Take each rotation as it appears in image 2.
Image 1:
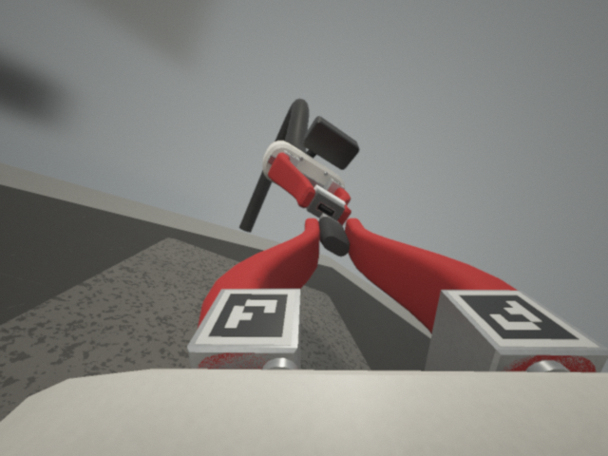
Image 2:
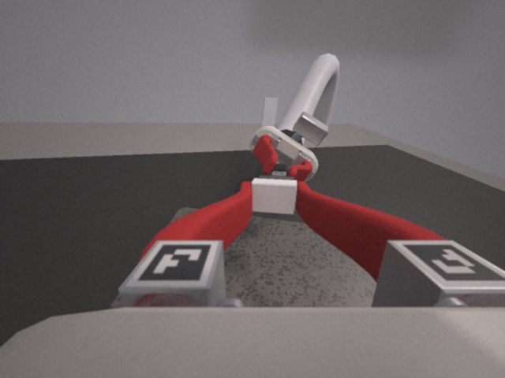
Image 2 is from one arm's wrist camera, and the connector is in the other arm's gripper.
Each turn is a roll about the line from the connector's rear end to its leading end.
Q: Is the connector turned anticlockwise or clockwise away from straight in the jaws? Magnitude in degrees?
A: anticlockwise, 31°
